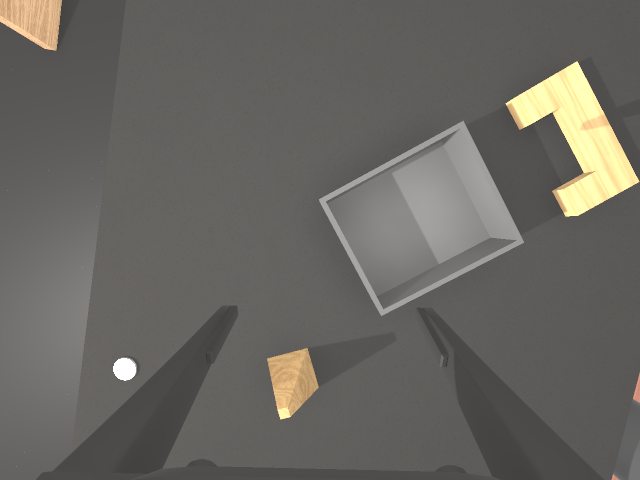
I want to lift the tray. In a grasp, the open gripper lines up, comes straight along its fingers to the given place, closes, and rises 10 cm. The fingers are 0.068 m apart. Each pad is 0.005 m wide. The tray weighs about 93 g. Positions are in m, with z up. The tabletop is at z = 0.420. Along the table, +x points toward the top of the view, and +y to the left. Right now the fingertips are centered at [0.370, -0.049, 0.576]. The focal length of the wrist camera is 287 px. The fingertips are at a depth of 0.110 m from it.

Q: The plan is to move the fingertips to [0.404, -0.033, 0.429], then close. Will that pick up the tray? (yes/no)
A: yes

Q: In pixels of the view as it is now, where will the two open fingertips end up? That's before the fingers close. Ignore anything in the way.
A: [270, 221] and [346, 221]

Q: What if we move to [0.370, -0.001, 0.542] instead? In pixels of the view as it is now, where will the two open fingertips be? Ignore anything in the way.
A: [166, 288] and [299, 289]

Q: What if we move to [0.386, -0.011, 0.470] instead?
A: [231, 245] and [321, 246]
